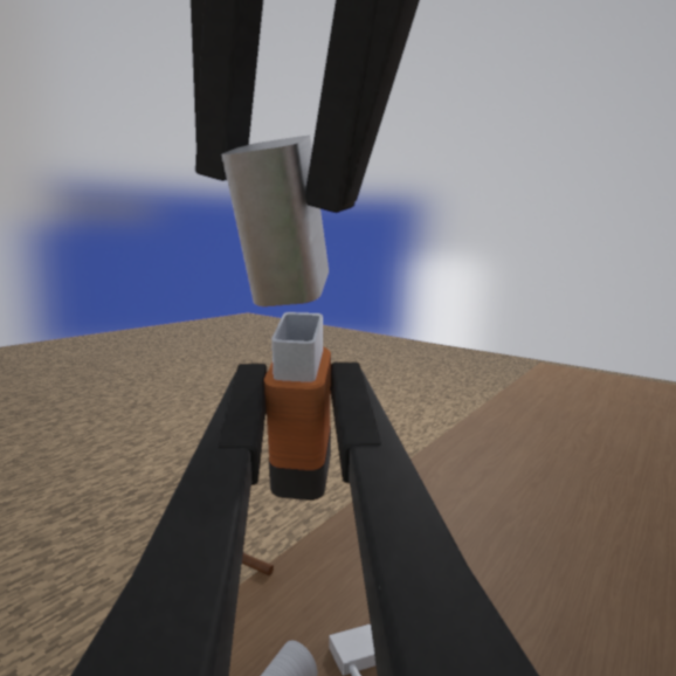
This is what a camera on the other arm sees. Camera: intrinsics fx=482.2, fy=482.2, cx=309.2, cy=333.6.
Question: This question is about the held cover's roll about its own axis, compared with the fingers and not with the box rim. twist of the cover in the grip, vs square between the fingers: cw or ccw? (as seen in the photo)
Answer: ccw
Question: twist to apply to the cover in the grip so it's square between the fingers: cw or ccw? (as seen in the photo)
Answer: cw
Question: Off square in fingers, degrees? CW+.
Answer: -19°
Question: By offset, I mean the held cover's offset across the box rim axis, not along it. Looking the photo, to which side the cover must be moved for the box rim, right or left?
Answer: Right
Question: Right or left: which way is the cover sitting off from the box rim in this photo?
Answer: left
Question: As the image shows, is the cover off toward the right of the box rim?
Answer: No
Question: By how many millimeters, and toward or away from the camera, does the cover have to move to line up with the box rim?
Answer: 2.8 mm away from the camera.
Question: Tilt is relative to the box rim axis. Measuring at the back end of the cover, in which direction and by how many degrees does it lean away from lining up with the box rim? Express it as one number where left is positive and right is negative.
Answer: +8°
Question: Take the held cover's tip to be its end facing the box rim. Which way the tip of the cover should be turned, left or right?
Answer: It should be turned to the left.
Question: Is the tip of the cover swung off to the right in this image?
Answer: Yes.
